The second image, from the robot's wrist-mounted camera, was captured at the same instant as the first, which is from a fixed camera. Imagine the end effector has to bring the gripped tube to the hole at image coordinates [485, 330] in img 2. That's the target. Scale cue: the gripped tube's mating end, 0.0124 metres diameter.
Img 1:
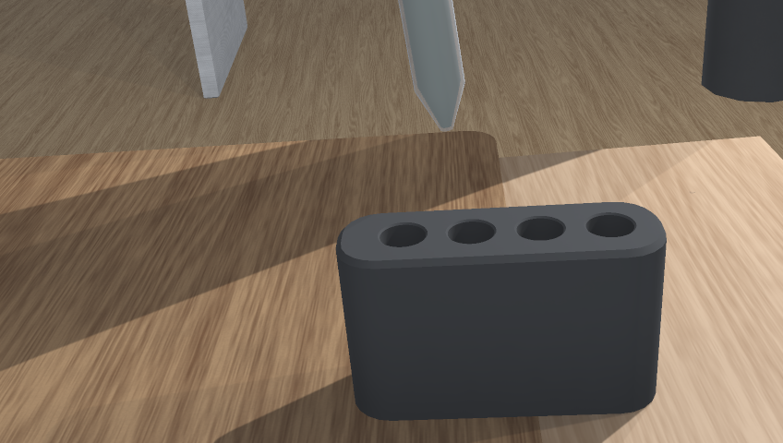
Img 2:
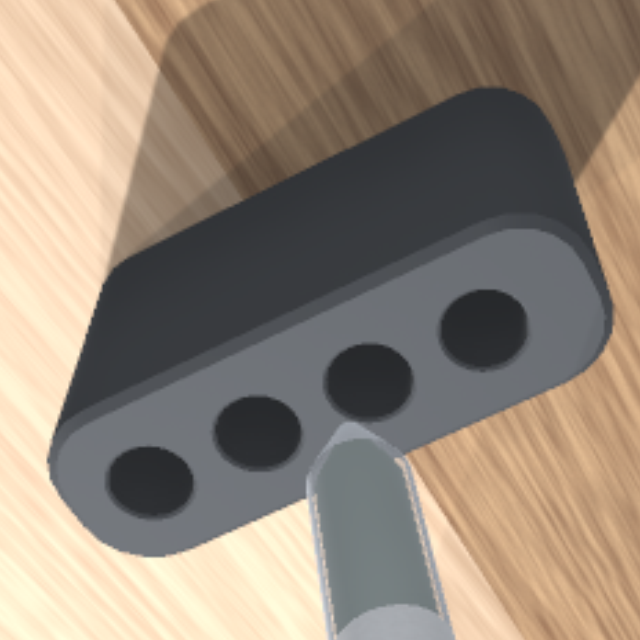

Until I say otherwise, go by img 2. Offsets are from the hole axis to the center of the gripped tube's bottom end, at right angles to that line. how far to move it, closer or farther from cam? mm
farther, 8.2 mm

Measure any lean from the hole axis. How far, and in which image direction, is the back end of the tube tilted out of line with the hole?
6.3° to the right

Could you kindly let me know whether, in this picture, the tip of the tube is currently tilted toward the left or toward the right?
The tip is tilted toward the left.

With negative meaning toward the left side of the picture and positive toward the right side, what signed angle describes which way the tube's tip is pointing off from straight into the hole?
-6.3°

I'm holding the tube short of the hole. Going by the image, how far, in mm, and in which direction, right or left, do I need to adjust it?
19.1 mm, right

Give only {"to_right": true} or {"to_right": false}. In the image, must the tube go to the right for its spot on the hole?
{"to_right": true}
